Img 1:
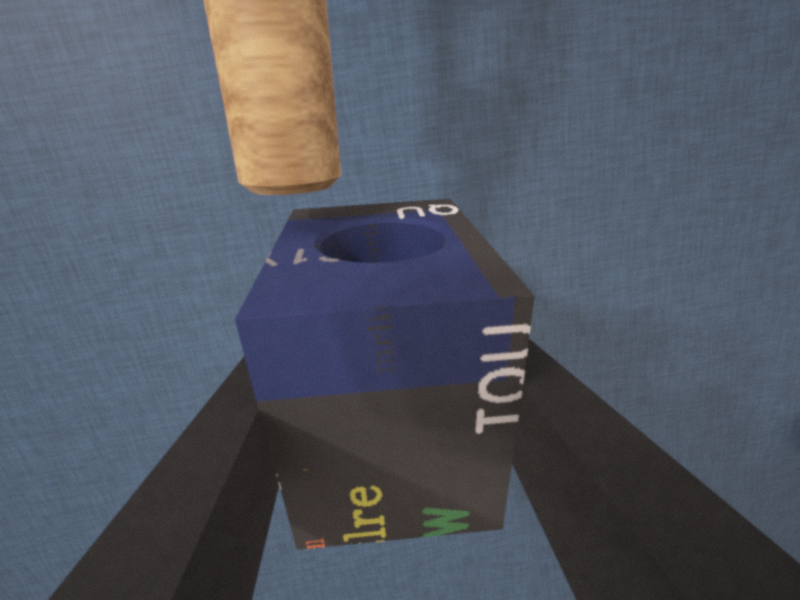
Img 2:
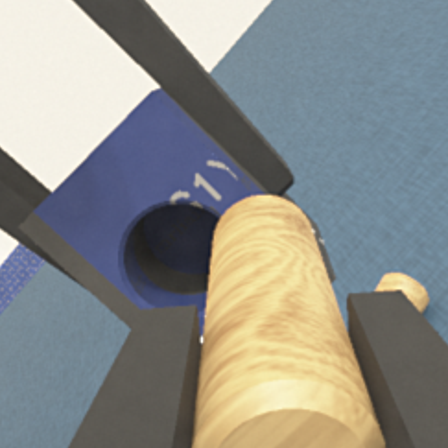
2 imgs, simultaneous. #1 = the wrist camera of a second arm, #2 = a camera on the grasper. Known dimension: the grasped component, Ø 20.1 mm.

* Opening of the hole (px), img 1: (382, 236)
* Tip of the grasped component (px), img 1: (292, 187)
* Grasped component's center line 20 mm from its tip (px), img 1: (276, 74)
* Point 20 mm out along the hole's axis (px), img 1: (375, 126)
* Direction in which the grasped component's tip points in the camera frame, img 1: [0.04, 0.90, 0.43]
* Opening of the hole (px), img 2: (181, 261)
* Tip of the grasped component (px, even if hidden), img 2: (263, 241)
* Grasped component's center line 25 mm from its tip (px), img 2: (268, 284)
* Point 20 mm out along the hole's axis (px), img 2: (171, 290)
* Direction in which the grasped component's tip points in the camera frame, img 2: [-0.06, -0.32, 0.94]
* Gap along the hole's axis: 9 mm
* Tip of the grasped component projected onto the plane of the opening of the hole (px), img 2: (263, 230)
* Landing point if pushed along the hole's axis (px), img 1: (299, 231)

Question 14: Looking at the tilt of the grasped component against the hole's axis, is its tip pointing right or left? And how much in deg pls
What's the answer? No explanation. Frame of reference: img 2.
1.6° left

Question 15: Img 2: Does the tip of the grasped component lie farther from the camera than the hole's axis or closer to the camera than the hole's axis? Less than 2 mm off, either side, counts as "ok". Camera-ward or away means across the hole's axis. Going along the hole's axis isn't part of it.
Closer

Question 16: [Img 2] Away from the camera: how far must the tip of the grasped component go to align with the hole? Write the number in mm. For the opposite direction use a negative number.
10

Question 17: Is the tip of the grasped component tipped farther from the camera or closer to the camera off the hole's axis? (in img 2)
Closer

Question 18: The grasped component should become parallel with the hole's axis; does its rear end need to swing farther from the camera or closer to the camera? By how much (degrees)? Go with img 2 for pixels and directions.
2.3° closer

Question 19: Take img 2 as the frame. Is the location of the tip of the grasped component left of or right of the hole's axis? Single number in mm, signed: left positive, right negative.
-16
